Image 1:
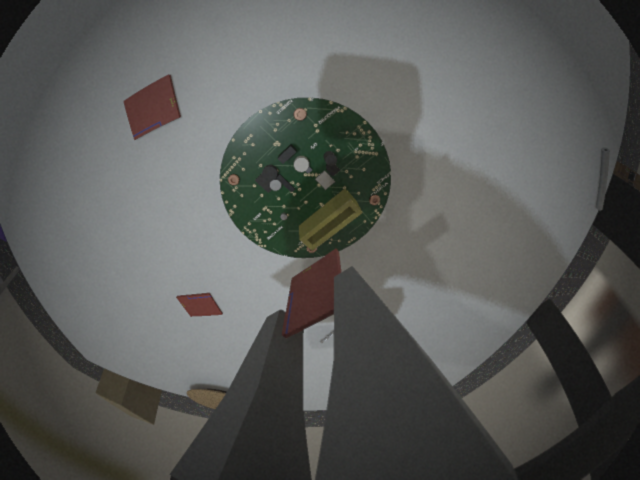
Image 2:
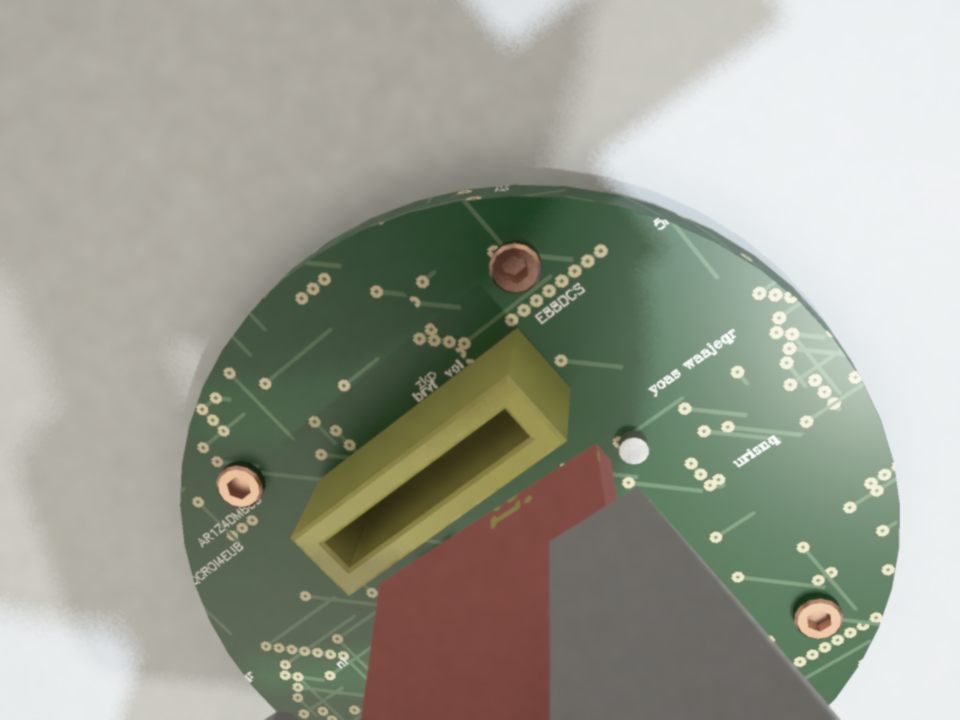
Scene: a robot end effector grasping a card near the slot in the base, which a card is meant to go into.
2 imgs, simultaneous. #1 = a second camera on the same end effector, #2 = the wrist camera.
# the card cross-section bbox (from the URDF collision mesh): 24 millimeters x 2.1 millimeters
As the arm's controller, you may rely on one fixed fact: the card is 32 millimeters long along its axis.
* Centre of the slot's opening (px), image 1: (330, 226)
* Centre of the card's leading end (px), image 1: (314, 265)
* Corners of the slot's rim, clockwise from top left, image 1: (307, 240), (349, 206), (355, 212), (312, 245)
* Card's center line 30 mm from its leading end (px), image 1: (311, 318)
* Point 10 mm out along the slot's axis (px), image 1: (333, 238)
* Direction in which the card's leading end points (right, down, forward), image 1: [0.01, -0.47, 0.88]
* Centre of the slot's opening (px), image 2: (423, 492)
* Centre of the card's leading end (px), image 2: (491, 522)
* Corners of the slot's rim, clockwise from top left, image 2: (323, 544), (504, 409), (530, 438), (348, 569)
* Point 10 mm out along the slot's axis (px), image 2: (408, 543)
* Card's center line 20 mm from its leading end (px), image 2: (491, 690)
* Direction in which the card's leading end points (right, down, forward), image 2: [0.01, -0.47, 0.88]
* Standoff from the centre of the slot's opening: 17.9 mm
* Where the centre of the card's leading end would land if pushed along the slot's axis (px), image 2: (507, 432)
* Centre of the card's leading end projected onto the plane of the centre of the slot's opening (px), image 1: (312, 241)
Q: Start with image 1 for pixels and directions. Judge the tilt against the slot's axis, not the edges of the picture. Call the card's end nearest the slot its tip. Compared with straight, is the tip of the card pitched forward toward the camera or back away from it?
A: The tip is pitched back away from the camera.
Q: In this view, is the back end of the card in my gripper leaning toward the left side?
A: Yes
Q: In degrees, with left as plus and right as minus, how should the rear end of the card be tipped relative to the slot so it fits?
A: -4°
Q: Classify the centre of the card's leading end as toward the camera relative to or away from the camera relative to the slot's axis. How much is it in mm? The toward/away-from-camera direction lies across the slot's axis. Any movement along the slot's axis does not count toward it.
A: Away, 6.3 mm
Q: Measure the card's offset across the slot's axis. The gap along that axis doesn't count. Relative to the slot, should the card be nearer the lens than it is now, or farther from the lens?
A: Nearer
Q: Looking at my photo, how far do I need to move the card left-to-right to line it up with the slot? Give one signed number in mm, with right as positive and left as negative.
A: +9.8 mm
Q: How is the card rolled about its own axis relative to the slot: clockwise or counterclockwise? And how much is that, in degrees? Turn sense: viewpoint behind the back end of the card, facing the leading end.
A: Clockwise, 3 deg
